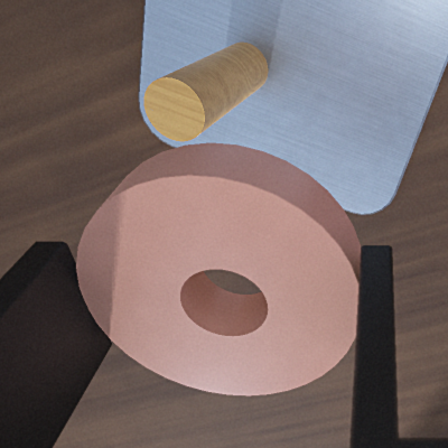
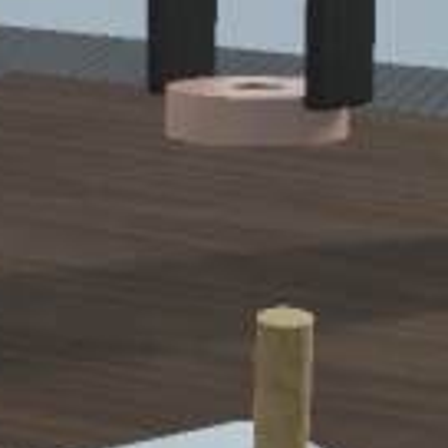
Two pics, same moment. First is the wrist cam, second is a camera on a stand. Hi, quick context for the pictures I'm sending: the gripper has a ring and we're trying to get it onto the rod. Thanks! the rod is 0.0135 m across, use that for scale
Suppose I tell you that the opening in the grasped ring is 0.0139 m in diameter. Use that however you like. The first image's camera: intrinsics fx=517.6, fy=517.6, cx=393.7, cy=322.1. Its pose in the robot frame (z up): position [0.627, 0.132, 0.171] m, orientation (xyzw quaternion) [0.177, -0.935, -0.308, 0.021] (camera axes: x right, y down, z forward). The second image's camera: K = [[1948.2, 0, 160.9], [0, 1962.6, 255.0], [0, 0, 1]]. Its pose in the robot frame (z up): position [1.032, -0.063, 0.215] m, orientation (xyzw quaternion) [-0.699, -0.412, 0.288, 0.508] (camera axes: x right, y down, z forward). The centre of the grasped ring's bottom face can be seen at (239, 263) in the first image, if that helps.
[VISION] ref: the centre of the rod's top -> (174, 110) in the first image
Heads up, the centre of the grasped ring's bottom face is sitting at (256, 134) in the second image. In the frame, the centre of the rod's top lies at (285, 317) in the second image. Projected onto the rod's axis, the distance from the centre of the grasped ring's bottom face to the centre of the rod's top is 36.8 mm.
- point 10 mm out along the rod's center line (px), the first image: (154, 122)
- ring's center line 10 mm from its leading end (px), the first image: (226, 298)
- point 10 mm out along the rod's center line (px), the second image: (287, 277)
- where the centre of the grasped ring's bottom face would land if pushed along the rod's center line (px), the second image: (251, 277)
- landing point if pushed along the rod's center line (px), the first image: (287, 187)
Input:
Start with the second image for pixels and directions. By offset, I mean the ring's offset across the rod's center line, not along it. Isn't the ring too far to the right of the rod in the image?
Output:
No
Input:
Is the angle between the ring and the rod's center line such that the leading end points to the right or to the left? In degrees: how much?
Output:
right, 1.2°
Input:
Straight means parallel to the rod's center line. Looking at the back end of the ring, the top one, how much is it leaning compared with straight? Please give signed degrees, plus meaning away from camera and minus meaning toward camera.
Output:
+7.0°
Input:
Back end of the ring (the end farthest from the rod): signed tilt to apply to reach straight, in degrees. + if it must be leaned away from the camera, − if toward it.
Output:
-7.0°
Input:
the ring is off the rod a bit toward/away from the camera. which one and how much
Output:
away, 28 mm
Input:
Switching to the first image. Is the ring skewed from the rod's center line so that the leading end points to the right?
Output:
no
